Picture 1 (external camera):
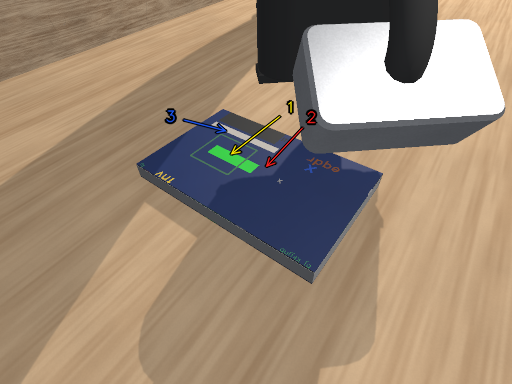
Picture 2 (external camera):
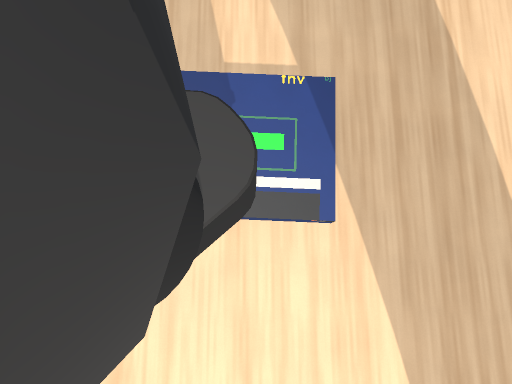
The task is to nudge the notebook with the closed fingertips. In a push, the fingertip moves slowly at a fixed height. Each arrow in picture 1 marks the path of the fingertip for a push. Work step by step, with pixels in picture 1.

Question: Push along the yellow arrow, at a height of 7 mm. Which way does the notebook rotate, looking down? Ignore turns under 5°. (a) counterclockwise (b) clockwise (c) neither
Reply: Center of mass: (256, 175)
Path: (279, 116) to (231, 153)
Looking along the push, its line passes 29 mm right of the center of mass.
Pushing on the right turns it counterclockwise.
Answer: a
